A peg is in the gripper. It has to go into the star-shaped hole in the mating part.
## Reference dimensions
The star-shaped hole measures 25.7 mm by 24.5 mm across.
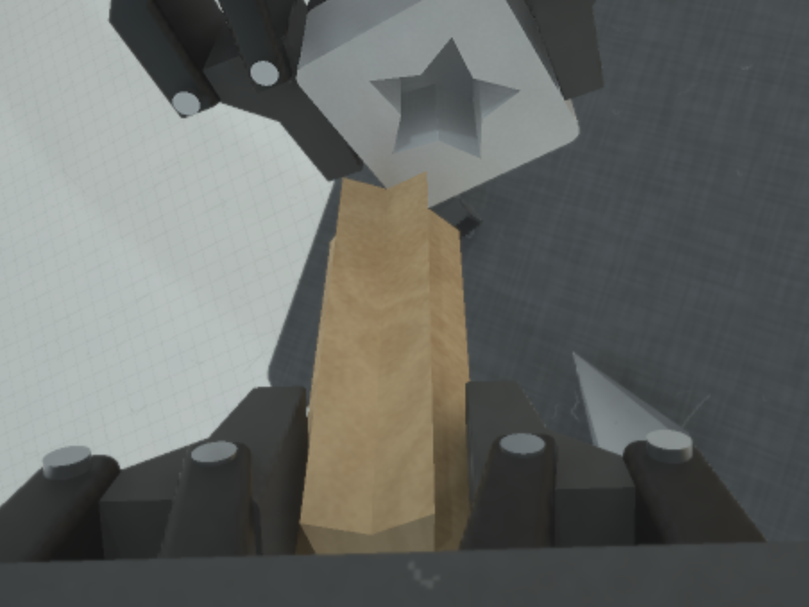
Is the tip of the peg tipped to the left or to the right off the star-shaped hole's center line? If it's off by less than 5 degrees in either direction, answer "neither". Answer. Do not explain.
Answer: neither

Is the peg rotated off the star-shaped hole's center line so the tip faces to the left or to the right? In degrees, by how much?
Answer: Right, 1 degree

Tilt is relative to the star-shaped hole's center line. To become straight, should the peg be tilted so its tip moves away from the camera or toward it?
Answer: It should be tilted so its tip moves toward the camera.

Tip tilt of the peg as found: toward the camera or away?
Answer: As found, the tip is tilted 5° away from the camera.

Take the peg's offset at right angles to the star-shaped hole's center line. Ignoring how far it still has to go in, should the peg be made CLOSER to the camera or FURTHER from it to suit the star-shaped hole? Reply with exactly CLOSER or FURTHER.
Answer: CLOSER

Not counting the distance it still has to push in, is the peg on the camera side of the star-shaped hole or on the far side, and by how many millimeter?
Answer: On the far side, 20 mm.

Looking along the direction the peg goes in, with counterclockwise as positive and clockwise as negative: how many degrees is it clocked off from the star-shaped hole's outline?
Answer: -25°

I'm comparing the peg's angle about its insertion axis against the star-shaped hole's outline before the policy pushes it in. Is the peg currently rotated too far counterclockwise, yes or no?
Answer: No.

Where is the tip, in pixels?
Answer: (392, 219)

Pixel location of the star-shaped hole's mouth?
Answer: (443, 106)

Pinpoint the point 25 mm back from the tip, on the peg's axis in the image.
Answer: (388, 318)

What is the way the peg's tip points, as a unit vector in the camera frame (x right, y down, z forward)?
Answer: [-0.03, -0.60, 0.80]

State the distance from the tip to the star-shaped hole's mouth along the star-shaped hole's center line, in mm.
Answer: 7 mm

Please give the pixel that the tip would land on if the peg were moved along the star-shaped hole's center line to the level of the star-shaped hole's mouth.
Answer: (392, 193)
